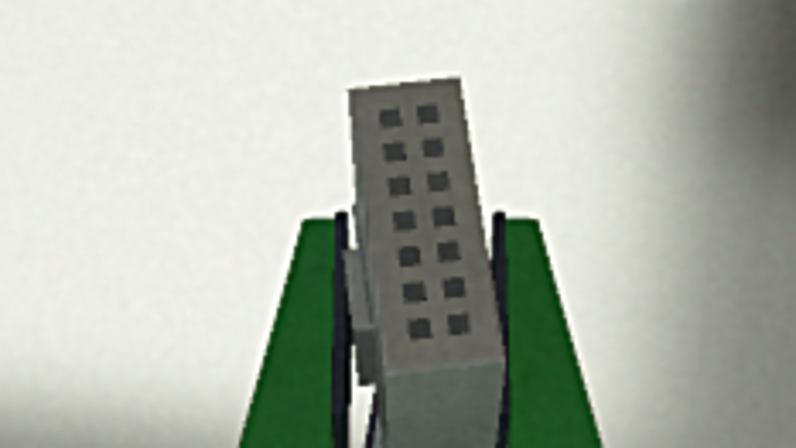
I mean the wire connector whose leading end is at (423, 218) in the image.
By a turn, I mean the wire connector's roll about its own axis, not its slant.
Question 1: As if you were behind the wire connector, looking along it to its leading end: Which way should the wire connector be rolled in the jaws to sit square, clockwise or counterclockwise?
Counterclockwise
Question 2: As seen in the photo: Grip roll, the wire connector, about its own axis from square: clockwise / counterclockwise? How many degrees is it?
Counterclockwise, 7°
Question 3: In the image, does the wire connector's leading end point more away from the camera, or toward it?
Toward
